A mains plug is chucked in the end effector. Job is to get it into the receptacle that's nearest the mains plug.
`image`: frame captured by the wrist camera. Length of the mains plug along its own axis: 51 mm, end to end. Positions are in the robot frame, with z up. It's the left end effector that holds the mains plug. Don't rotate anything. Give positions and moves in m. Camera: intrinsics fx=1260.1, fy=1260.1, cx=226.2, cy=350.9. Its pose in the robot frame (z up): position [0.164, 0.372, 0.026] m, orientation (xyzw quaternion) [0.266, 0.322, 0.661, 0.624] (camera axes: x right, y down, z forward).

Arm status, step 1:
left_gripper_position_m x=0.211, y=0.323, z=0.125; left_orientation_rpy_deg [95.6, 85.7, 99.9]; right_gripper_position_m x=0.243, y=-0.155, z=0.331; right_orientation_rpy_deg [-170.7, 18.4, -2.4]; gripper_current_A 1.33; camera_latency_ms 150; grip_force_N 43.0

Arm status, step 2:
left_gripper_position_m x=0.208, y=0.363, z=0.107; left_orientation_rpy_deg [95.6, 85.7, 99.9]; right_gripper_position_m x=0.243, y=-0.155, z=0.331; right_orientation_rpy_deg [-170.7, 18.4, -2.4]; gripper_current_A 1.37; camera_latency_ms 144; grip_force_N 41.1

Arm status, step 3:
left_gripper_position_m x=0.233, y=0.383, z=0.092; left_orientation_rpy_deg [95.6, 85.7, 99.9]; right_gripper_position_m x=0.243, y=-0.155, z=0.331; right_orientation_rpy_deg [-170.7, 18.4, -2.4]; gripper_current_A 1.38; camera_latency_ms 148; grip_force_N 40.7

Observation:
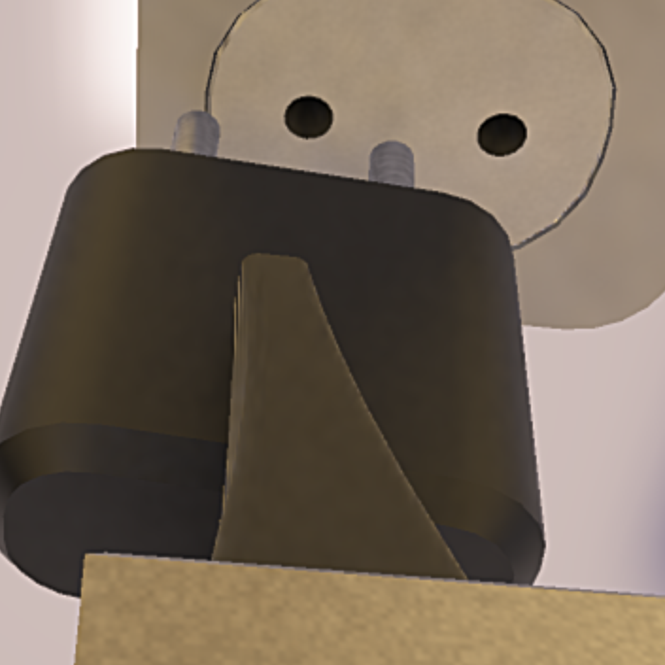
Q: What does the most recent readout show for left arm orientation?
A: [95.6, 85.7, 99.9]

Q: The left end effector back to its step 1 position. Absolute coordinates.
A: x=0.211, y=0.323, z=0.125

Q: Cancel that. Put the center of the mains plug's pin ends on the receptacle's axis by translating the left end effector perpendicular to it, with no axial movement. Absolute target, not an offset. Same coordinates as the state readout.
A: x=0.231, y=0.393, z=0.091
